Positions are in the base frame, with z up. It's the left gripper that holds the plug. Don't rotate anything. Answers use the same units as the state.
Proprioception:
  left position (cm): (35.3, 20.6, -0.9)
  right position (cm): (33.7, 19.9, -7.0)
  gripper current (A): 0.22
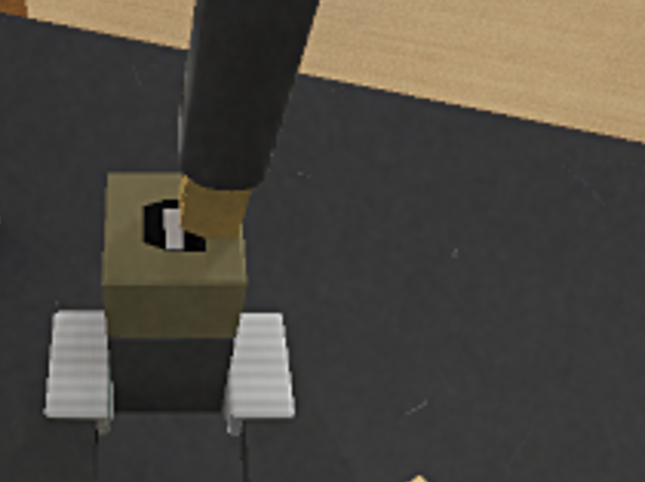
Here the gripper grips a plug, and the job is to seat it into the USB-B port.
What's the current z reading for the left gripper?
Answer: -0.9
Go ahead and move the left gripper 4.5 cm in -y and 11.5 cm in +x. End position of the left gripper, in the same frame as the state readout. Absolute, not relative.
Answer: (46.8, 16.1, -0.9)
